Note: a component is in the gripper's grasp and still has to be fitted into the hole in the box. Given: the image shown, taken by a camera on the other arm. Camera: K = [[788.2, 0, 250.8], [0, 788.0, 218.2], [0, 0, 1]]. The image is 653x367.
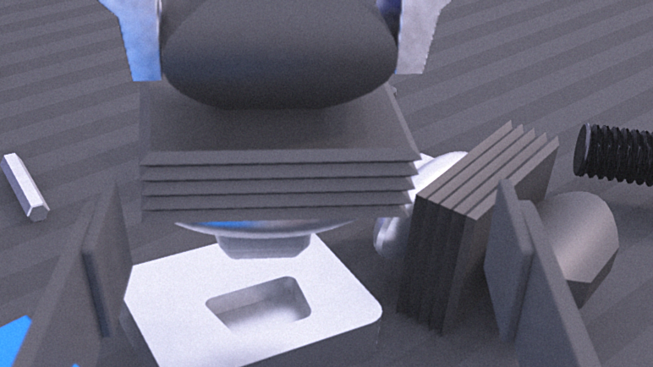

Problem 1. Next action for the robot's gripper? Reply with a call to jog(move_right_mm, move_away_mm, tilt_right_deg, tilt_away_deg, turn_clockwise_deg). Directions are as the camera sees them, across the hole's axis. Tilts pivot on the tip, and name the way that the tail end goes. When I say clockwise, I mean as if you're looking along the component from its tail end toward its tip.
jog(0.9, 2.0, -2, 5, -20)
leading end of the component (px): (261, 239)
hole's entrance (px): (262, 306)
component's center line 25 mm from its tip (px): (267, 159)
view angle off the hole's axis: 49°
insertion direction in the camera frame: [-0.02, 0.82, 0.57]
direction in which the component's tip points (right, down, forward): [-0.05, 0.77, 0.64]
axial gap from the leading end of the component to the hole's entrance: 24.2 mm
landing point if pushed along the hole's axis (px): (258, 311)
